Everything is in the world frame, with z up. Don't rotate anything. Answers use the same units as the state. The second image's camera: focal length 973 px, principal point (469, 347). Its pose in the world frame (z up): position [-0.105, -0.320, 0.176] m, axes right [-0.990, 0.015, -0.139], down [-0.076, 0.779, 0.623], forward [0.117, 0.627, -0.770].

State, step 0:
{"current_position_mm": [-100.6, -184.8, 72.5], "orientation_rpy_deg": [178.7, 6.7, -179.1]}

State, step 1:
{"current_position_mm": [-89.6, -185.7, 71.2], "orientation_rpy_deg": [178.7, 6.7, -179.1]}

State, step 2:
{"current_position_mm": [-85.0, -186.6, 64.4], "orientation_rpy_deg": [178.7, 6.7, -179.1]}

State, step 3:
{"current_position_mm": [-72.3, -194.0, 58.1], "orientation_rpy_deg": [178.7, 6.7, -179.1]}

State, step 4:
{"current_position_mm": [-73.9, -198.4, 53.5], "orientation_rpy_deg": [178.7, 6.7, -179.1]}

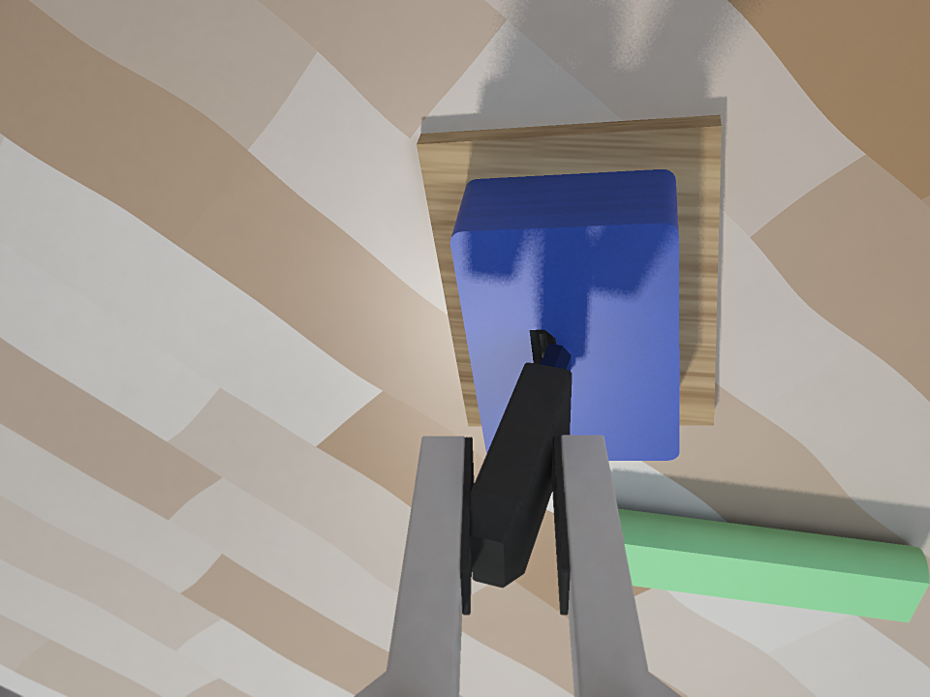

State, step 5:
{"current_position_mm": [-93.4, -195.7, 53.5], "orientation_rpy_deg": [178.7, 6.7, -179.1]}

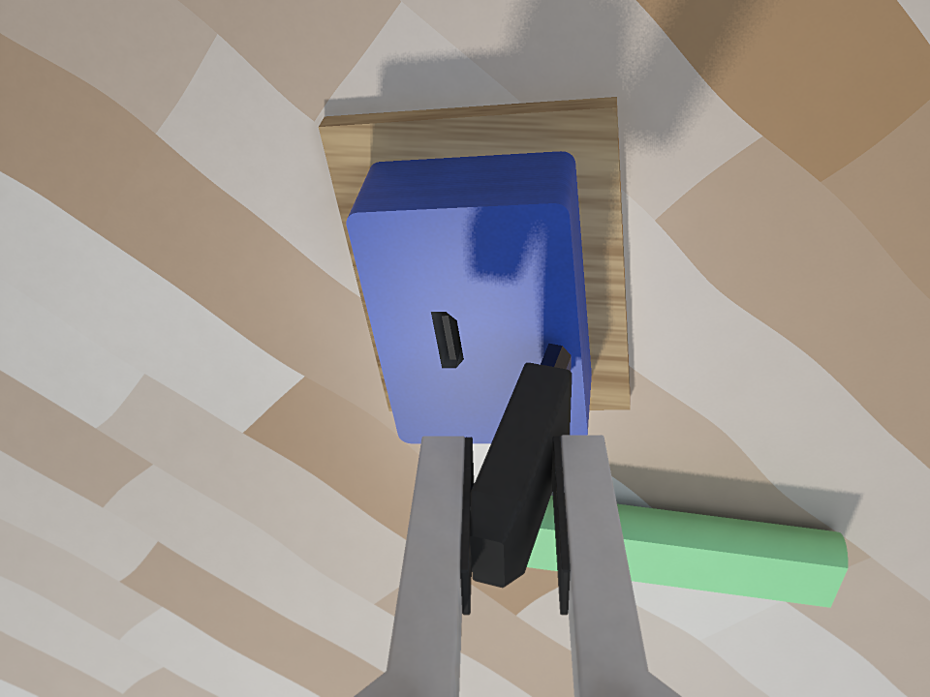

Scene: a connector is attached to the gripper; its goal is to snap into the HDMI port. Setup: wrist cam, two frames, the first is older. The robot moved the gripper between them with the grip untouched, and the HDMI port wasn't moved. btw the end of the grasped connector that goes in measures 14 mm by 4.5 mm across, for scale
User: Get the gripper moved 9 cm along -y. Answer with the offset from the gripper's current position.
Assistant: [0.0, -90.0, 0.0]
